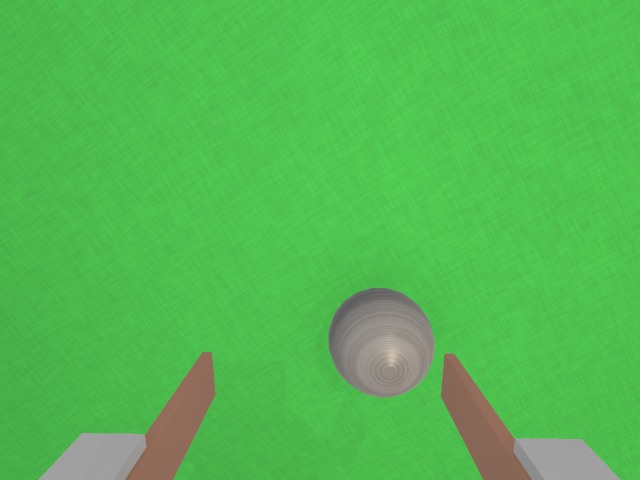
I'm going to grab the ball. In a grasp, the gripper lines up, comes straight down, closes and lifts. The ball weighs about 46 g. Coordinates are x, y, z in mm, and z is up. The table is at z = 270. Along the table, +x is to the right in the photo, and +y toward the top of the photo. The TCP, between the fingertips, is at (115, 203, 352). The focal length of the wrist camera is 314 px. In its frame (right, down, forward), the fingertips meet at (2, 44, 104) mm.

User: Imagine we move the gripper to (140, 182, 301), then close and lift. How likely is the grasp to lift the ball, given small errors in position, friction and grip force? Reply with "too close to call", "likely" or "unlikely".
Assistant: likely

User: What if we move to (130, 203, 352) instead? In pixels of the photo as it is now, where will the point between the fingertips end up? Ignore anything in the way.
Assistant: (372, 374)

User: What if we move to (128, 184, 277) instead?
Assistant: (350, 322)
